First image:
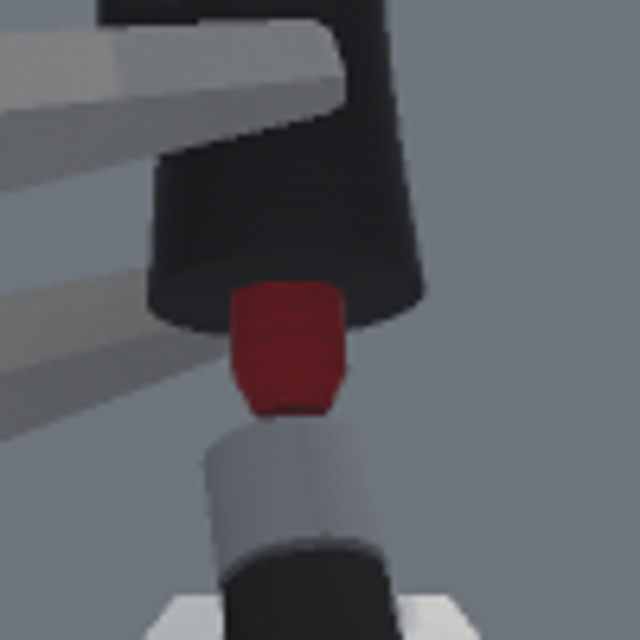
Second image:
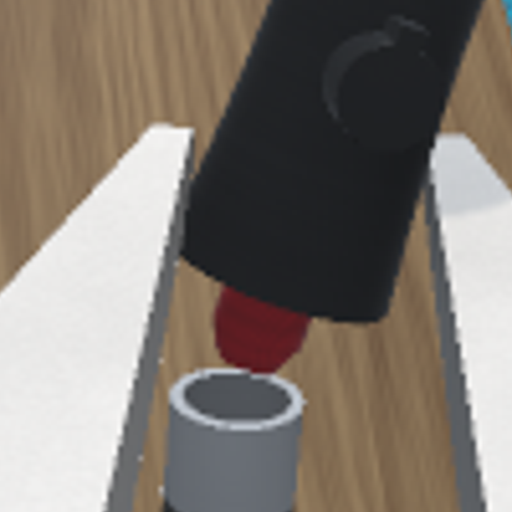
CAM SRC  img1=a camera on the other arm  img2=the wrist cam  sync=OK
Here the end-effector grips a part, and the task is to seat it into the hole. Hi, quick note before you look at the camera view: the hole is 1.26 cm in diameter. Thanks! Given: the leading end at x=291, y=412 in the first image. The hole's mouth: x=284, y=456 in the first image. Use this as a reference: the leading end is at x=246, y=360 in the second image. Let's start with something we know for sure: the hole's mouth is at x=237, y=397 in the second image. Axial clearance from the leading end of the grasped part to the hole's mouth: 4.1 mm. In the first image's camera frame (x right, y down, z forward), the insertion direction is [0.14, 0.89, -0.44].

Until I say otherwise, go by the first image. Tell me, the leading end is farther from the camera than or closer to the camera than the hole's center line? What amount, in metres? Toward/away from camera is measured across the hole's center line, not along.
Closer, 0.0007 m
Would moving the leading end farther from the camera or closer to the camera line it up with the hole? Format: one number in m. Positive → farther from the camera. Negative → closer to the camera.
0.0007
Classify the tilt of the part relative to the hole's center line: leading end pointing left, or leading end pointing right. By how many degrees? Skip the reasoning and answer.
Left, 6.0°
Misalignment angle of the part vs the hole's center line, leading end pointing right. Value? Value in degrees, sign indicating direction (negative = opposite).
-6.0
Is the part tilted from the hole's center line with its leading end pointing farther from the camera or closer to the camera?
Farther
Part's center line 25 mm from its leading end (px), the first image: x=279, y=164
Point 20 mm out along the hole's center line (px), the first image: x=257, y=279
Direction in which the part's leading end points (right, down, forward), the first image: [0.05, 0.98, -0.20]
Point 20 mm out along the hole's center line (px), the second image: x=250, y=236
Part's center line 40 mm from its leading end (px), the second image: x=363, y=37
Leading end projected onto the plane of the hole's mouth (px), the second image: x=243, y=392
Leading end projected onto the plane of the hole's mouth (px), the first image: x=297, y=450
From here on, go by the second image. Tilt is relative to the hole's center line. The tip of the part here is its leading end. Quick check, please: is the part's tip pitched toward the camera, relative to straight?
Yes
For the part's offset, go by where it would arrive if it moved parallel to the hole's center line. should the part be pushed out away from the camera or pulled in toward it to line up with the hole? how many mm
pulled in toward the camera, 1.3 mm
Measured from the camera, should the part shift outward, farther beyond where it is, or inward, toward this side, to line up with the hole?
Inward
